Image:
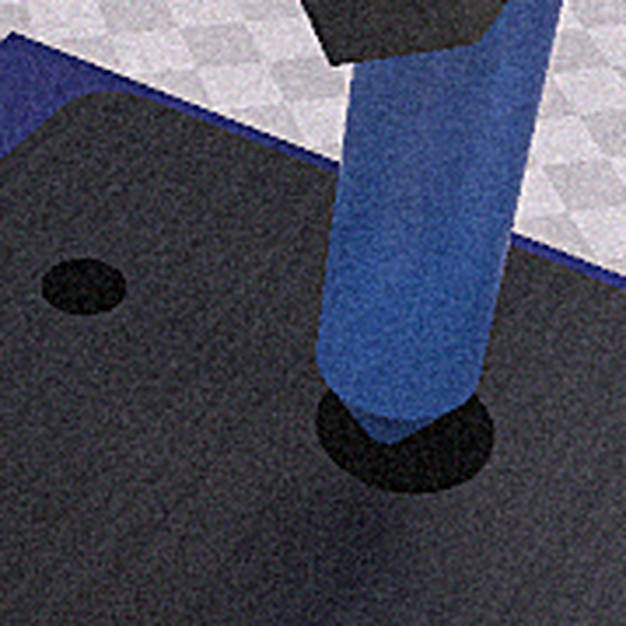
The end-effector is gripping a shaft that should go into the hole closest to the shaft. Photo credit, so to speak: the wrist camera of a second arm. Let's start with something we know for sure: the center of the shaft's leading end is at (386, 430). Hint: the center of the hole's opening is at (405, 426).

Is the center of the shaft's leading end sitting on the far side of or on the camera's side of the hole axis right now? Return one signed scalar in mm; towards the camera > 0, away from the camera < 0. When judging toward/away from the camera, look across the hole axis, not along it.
5
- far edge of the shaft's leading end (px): (388, 417)
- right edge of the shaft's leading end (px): (404, 433)
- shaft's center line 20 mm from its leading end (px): (412, 278)
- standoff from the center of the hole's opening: 4 mm
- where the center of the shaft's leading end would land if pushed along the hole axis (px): (382, 455)
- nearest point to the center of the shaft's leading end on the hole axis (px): (410, 400)
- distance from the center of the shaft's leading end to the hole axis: 5 mm
